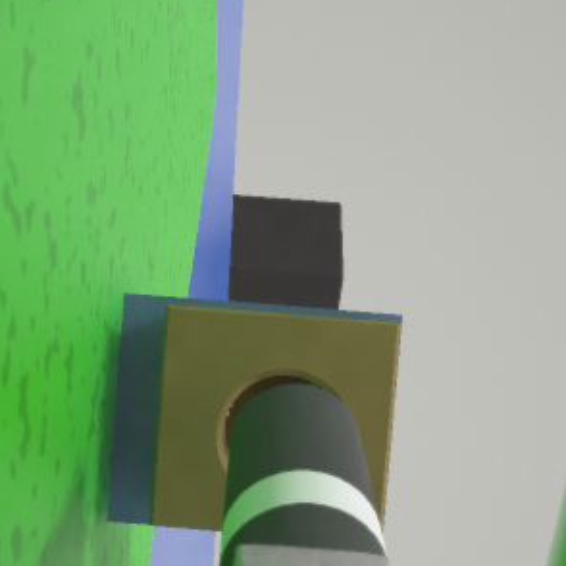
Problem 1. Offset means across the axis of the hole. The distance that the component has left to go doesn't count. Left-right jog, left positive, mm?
1.2 mm
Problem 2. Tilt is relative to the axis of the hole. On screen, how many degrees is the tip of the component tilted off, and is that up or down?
20.8°, up
